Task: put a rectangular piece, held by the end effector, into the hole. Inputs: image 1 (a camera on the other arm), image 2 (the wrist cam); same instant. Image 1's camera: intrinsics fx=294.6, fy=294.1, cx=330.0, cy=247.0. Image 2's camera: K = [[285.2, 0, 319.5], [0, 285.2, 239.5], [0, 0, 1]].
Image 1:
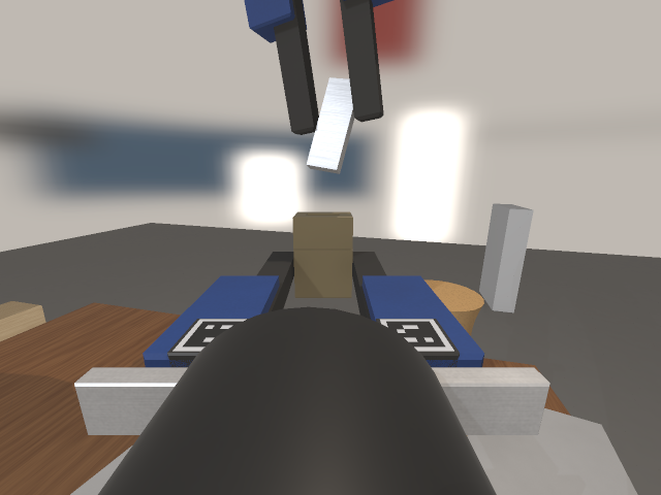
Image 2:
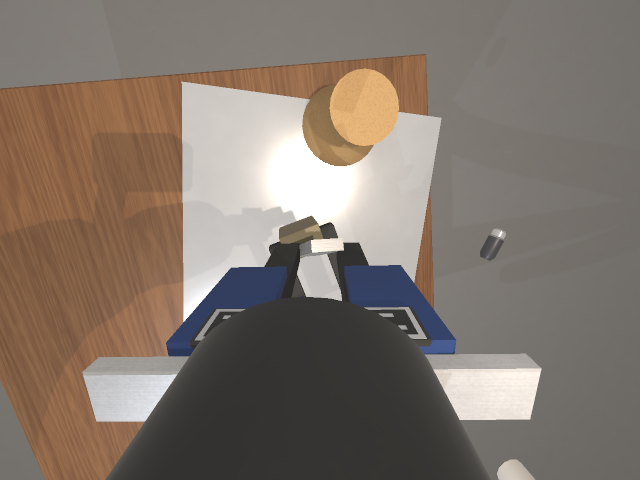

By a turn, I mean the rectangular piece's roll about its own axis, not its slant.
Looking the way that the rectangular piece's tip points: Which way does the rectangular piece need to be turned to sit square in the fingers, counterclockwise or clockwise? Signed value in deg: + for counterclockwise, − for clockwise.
-4
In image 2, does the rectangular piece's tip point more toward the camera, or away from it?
away
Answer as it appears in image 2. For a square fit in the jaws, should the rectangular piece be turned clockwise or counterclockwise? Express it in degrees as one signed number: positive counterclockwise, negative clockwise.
-4
